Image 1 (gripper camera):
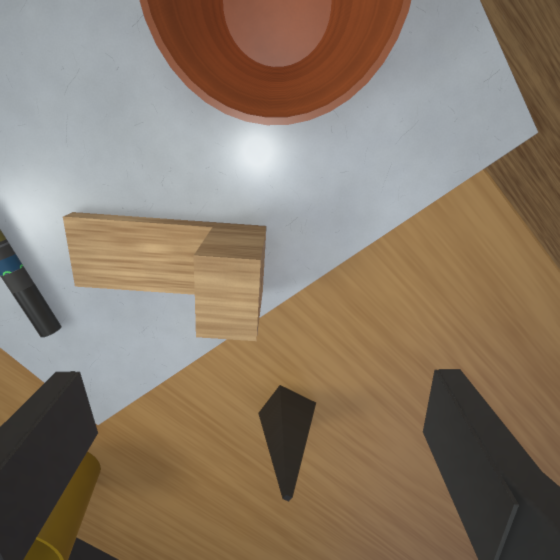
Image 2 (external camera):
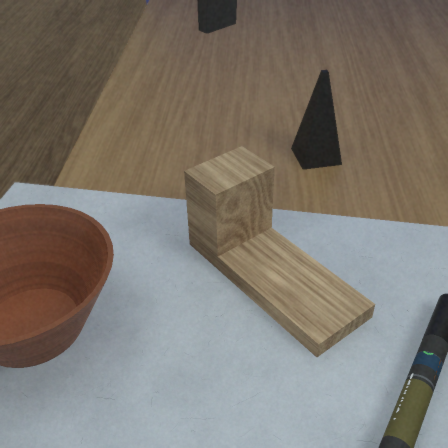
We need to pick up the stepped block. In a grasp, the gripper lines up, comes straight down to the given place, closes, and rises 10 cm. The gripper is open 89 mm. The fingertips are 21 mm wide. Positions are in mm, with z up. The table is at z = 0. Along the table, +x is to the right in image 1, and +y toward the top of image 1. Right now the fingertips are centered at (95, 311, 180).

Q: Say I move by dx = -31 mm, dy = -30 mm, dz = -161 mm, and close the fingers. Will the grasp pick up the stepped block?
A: Yes
